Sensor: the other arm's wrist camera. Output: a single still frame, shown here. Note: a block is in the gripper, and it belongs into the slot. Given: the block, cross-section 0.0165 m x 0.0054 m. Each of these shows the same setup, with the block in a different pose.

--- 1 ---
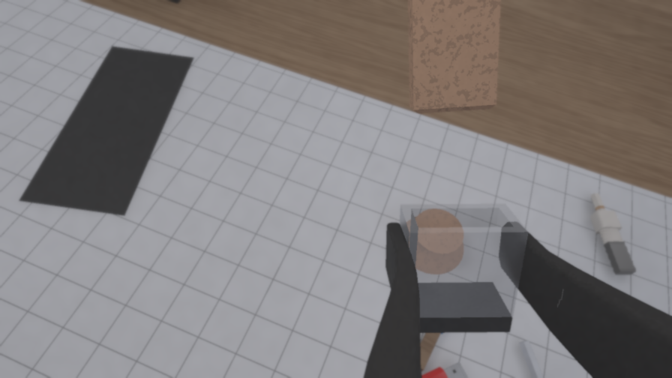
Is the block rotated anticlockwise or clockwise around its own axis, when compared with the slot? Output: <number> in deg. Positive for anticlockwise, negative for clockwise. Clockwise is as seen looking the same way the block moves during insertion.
0.0
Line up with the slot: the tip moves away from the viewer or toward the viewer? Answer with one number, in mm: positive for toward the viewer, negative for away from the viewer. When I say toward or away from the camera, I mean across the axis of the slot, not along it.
1.1
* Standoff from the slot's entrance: 23.7 mm

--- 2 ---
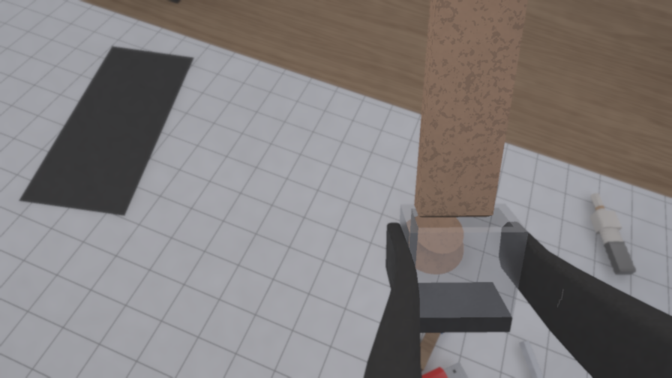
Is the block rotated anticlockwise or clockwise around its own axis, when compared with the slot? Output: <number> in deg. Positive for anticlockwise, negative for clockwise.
0.9
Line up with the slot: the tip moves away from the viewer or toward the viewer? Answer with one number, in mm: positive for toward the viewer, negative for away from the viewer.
0.9
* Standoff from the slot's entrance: 0.2 mm
